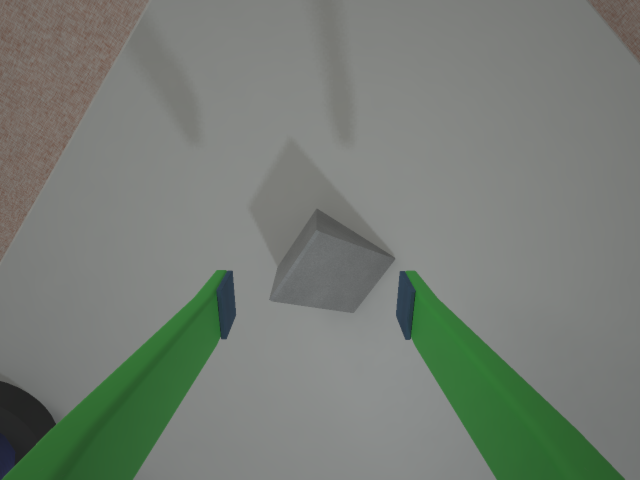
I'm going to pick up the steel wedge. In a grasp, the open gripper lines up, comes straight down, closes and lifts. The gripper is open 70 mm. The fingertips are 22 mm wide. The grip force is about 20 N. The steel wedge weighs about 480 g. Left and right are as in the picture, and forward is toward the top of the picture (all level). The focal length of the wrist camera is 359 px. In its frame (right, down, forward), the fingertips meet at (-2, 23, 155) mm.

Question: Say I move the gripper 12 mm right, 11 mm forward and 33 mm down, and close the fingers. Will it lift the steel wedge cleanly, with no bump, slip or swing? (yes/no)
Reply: no

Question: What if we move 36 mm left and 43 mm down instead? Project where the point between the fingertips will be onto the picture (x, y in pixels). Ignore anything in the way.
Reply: (250, 255)

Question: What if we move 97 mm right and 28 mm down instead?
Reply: (508, 266)

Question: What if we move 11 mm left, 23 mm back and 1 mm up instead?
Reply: (290, 340)

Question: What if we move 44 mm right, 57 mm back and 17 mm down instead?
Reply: (400, 373)

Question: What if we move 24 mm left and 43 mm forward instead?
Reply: (254, 195)

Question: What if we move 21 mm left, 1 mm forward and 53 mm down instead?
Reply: (280, 247)

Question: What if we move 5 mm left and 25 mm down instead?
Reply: (306, 269)
